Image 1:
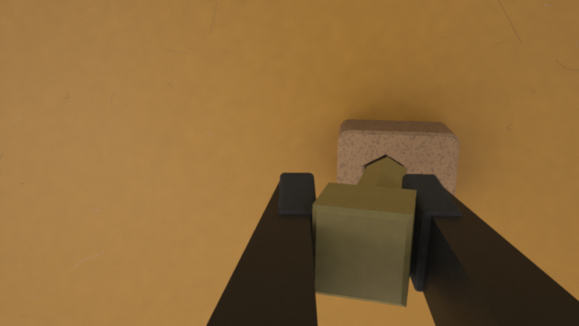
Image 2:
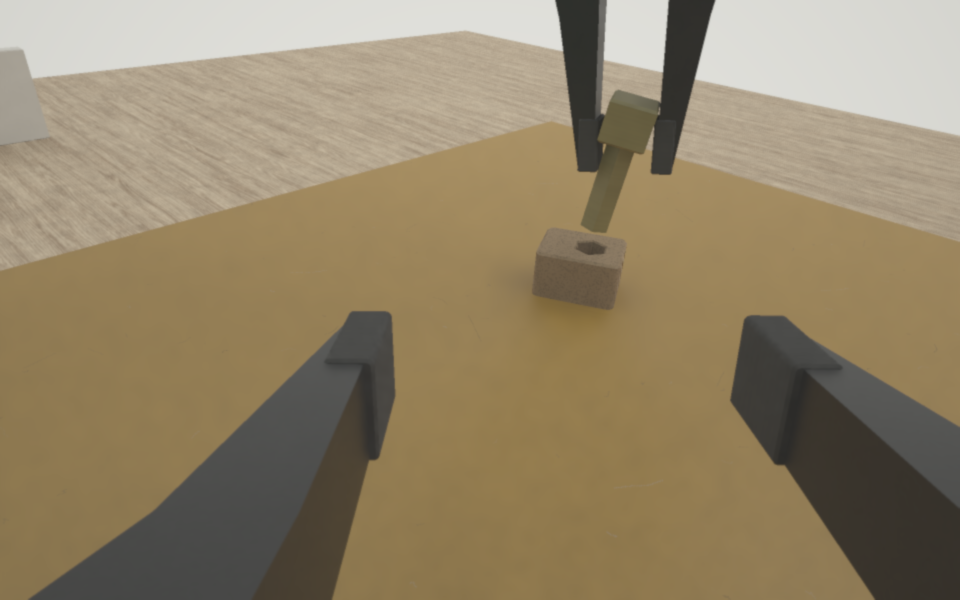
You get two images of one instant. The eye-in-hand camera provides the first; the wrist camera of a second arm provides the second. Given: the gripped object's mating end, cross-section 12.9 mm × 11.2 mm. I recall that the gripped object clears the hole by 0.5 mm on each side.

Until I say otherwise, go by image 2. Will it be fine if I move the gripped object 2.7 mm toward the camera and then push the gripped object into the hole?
No. That move goes the wrong way. Tilt the gripped object's back end 9° left, pivoting on its tip. Shift the gripped object 2.7 mm away from the camera. Then slide it straight in.
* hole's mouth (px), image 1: [384, 177]
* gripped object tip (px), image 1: [386, 178]
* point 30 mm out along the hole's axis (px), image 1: [391, 210]
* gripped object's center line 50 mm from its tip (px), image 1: [361, 249]
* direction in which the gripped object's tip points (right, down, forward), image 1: [0.27, -0.24, 0.93]
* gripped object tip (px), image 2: [594, 226]
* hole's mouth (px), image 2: [590, 247]
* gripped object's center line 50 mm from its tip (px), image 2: [633, 109]
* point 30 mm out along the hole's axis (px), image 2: [601, 181]
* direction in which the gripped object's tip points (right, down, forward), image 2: [-0.20, 0.81, 0.55]
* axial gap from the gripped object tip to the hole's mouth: 11.4 mm
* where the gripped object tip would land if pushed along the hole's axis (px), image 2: [590, 250]
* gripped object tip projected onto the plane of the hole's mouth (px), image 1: [383, 168]
